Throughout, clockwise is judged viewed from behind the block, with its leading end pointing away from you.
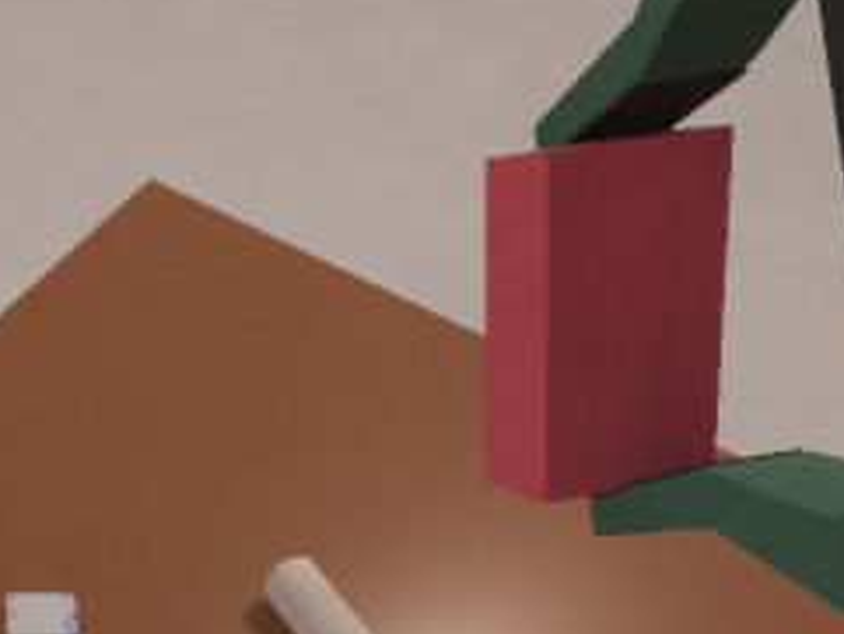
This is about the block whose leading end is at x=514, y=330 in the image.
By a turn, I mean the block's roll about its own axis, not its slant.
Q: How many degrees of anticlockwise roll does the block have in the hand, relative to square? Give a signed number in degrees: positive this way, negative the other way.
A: 19
